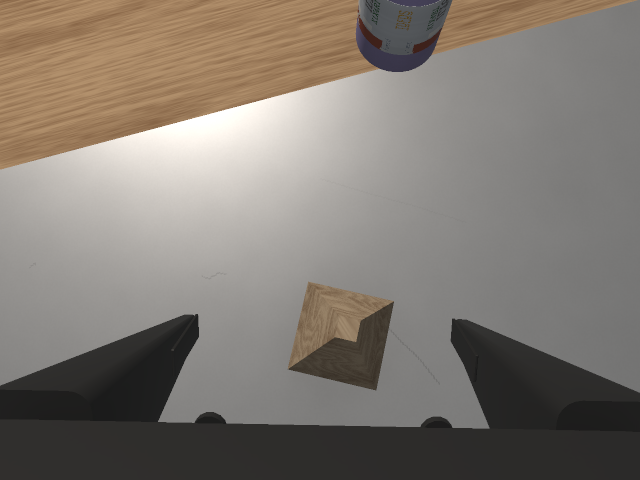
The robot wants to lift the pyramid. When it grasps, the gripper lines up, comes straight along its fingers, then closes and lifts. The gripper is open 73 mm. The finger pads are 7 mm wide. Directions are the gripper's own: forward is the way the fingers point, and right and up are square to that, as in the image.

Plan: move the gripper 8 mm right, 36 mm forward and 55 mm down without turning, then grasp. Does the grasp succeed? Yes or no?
No
